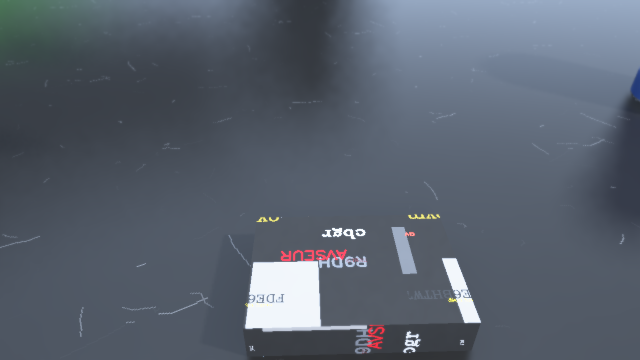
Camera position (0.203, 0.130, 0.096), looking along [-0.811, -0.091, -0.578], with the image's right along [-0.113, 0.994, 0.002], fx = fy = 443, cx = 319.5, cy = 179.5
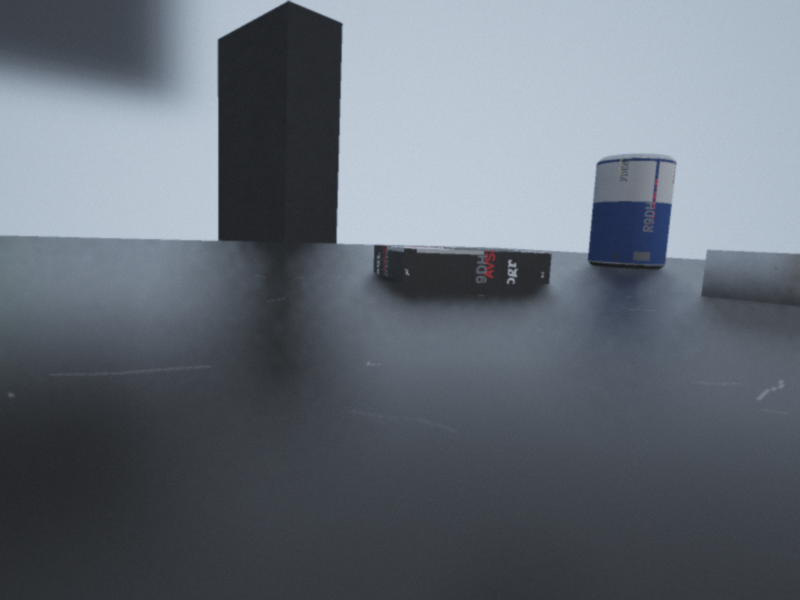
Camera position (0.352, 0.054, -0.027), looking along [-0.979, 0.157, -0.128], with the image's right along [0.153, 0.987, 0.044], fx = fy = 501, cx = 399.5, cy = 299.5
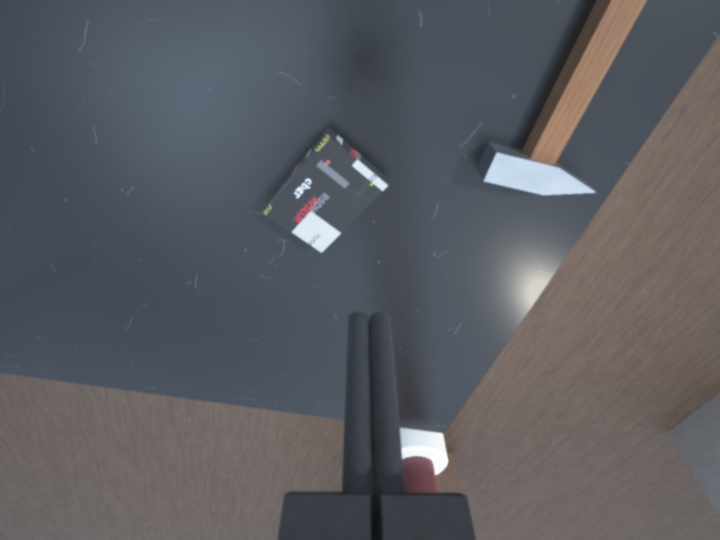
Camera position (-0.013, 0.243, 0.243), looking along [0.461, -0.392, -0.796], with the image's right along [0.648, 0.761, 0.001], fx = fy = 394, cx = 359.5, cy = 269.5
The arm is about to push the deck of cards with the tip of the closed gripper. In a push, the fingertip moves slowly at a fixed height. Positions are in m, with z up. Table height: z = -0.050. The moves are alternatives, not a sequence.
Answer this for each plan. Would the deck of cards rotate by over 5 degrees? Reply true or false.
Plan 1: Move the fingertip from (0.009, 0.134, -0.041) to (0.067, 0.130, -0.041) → false
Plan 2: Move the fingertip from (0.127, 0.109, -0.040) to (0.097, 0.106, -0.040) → true
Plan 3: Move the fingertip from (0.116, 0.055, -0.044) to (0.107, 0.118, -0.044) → true
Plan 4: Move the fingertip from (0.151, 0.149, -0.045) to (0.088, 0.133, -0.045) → false
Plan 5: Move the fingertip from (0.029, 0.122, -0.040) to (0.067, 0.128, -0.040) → false
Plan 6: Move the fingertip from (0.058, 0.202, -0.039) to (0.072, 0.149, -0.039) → false
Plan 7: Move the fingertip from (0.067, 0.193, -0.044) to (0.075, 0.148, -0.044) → false
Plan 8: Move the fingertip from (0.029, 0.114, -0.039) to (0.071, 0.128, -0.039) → false
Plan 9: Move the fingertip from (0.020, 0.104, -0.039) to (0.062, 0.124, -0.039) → false
